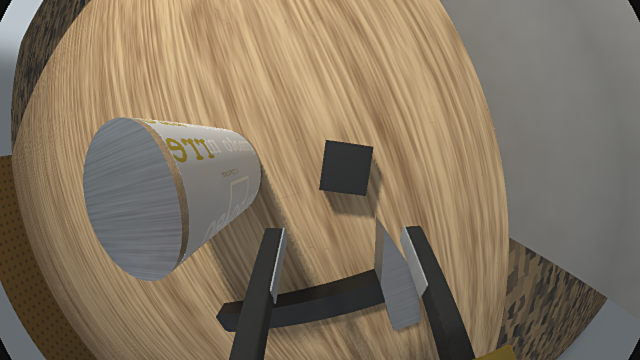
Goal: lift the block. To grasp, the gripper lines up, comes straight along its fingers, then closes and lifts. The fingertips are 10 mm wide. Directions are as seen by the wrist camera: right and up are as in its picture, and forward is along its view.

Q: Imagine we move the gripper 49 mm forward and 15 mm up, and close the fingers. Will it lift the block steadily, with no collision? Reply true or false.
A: false
